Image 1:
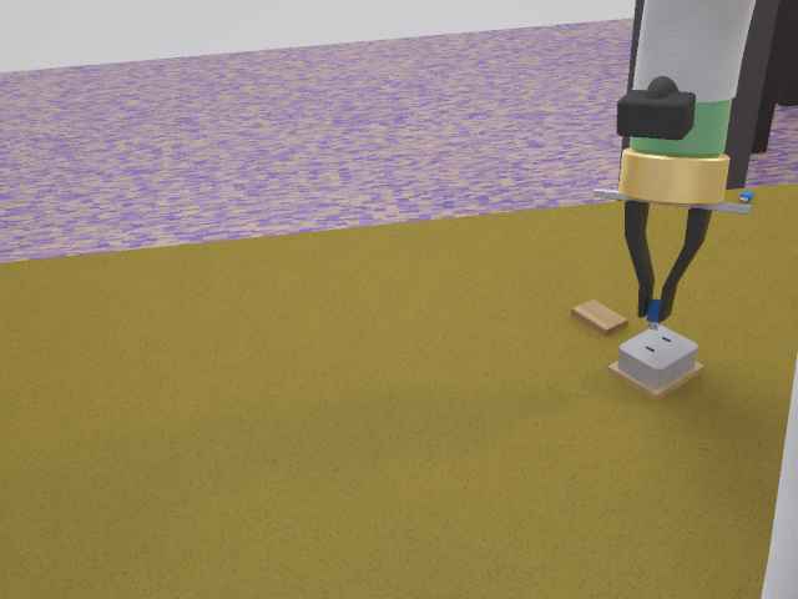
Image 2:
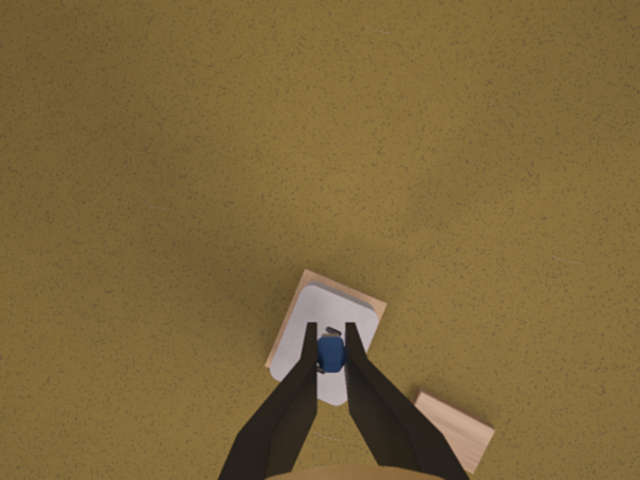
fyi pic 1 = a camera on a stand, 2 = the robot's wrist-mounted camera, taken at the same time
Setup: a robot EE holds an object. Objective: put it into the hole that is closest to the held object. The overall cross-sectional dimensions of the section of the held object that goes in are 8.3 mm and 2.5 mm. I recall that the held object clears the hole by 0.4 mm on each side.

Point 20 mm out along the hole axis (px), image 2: (332, 342)
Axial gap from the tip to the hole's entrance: 22.4 mm
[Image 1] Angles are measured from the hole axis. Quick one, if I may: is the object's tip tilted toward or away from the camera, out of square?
Toward
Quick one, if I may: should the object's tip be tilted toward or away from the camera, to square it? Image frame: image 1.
Away
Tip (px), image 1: (653, 329)
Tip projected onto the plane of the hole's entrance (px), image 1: (650, 351)
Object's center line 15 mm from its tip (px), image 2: (331, 354)
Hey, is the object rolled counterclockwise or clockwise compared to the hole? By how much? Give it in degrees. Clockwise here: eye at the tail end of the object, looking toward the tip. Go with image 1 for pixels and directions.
22 deg counterclockwise
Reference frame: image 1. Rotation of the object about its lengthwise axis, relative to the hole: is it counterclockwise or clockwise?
Counterclockwise
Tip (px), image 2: (330, 335)
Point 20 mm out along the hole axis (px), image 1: (652, 329)
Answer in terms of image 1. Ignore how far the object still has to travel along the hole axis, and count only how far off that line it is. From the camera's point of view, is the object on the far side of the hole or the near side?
The near side
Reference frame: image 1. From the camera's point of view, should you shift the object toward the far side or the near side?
The far side
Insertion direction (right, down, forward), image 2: [0.07, 0.02, 1.00]
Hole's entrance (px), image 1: (649, 349)
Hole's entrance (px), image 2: (333, 331)
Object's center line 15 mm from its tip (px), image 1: (655, 311)
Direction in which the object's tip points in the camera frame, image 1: [-0.03, 0.96, 0.29]
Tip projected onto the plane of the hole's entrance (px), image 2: (331, 324)
